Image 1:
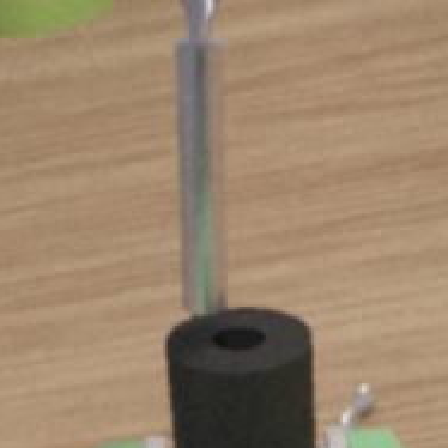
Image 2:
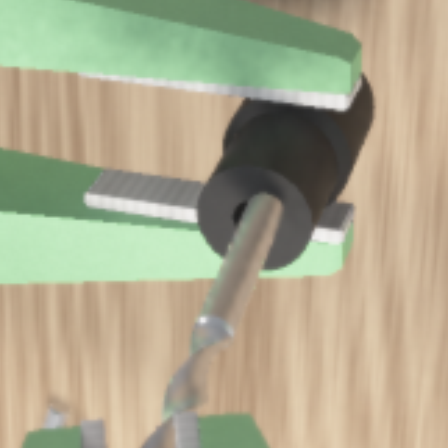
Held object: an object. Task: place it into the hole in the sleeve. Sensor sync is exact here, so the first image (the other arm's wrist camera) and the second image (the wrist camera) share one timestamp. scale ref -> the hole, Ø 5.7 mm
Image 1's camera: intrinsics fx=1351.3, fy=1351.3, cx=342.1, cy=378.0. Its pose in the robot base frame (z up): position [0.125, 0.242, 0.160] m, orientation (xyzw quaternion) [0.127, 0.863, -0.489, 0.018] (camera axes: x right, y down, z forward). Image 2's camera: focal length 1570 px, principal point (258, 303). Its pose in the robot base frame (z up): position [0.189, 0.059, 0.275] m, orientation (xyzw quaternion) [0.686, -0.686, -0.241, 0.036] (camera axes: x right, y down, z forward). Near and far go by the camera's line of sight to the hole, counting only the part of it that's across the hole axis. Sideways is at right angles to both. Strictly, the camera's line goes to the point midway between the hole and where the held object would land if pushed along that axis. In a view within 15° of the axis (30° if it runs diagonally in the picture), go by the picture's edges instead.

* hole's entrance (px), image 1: (238, 338)
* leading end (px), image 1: (205, 310)
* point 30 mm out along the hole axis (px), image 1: (221, 54)
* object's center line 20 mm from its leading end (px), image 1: (201, 124)
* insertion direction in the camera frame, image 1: [0.02, 0.88, 0.47]
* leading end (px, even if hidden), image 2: (266, 207)
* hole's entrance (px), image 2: (254, 219)
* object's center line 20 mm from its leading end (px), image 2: (229, 294)
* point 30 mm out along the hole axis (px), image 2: (191, 342)
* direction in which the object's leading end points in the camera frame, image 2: [0.22, -0.56, 0.80]
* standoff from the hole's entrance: 2.5 mm
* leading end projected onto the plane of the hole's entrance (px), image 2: (270, 199)
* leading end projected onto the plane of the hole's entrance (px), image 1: (206, 331)

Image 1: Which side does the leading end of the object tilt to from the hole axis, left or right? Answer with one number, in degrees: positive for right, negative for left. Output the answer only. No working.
-3

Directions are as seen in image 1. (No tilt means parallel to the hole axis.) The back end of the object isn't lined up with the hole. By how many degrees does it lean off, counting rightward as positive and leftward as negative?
+3°

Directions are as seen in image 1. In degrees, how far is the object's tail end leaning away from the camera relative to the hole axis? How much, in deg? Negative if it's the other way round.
1

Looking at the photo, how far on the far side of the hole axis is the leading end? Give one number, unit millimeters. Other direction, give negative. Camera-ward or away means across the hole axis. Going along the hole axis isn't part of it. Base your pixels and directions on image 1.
2.2
